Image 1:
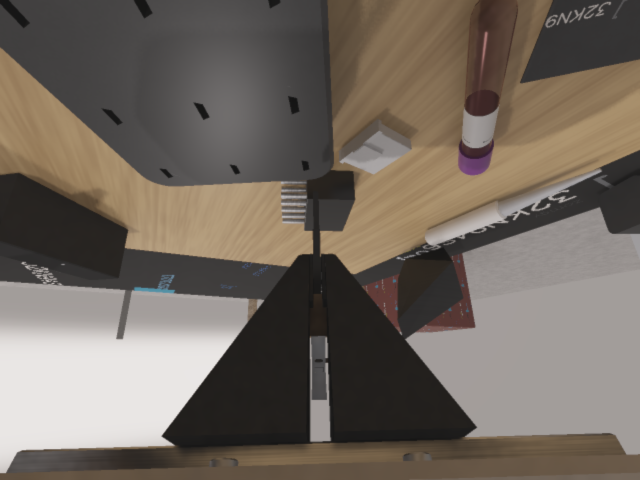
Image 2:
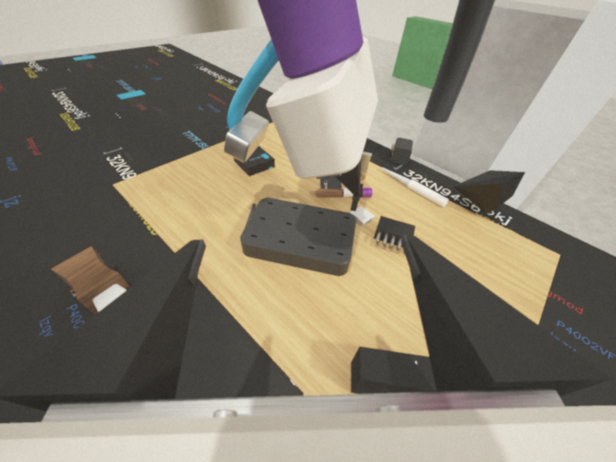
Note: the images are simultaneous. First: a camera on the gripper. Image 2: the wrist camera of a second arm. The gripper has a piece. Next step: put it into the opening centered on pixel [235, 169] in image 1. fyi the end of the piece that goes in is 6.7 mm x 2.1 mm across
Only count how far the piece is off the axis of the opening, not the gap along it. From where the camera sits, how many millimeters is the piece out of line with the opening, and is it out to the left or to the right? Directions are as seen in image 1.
31 mm, to the right

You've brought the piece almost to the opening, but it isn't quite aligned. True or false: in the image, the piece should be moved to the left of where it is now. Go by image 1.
True

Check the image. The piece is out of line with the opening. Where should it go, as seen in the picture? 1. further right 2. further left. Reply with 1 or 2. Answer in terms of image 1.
2
